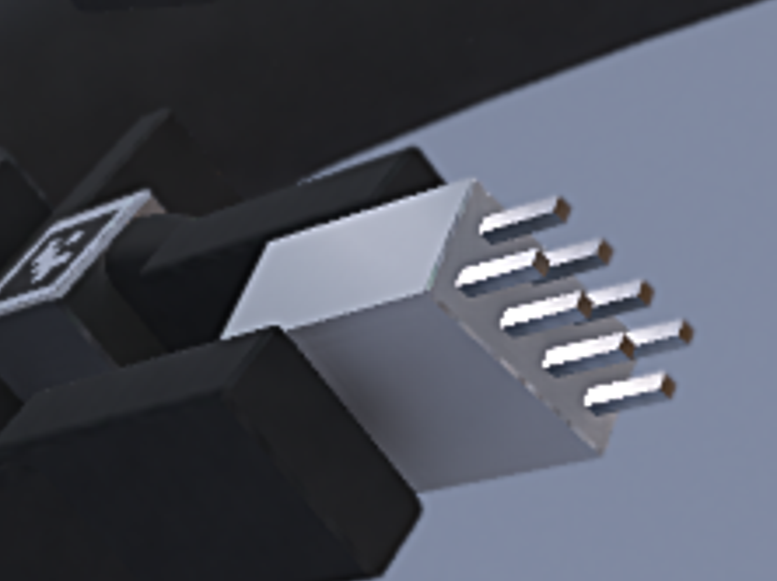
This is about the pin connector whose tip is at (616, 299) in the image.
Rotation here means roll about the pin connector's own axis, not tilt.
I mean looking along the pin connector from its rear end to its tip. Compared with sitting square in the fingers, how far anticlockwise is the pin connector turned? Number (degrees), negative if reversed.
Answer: -11
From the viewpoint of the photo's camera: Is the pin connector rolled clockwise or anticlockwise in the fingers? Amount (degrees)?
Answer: 11° anticlockwise
